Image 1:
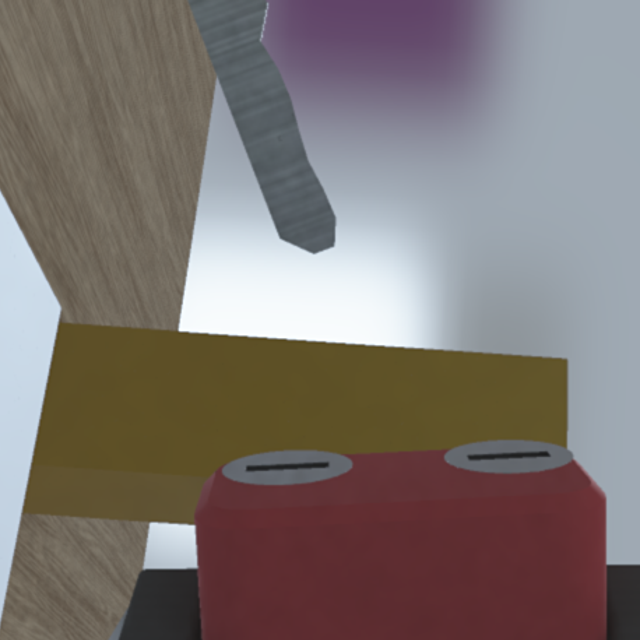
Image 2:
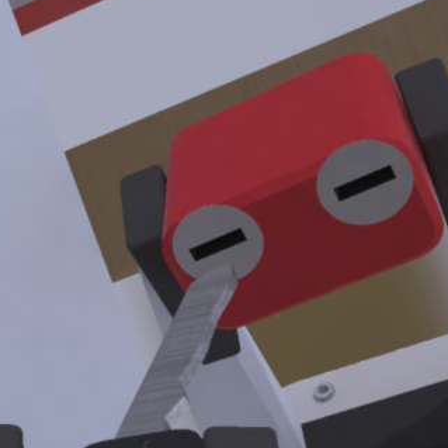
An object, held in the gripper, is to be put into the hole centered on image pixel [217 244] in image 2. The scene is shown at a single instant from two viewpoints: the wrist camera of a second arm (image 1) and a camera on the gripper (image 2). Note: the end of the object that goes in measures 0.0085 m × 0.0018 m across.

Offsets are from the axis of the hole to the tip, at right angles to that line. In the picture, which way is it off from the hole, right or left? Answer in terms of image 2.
right
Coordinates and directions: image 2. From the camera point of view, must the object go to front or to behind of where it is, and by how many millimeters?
To behind, 9.6 mm
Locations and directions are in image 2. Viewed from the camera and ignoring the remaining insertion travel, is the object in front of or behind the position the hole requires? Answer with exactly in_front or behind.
in_front
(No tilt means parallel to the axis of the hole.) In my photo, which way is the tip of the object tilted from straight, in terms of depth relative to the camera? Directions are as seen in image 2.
Toward the camera
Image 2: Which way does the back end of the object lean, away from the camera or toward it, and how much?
Away from the camera, 8 degrees.
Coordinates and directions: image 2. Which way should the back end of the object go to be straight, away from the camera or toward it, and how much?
Toward the camera, 8 degrees.
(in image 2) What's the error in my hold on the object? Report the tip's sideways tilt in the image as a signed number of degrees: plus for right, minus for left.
17°
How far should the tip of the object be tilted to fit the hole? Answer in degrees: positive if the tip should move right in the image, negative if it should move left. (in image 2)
-17°
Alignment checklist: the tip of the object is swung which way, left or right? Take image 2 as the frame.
right
